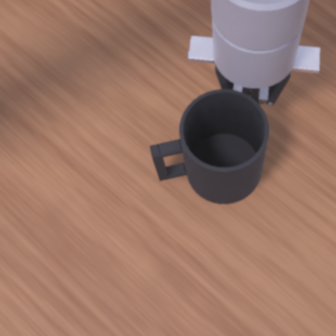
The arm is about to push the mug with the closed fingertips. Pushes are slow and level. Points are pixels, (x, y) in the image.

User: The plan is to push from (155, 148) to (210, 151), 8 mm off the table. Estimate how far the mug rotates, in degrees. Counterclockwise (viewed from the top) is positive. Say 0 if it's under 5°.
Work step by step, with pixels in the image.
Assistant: In the image, it goes mostly right.
The center of mass is at (217, 153). Projected to the push's height, it's at (218, 166).
The push's line passes above the center of mass.
Pushing right, above the center of mass, turns it clockwise.
Answer: -26
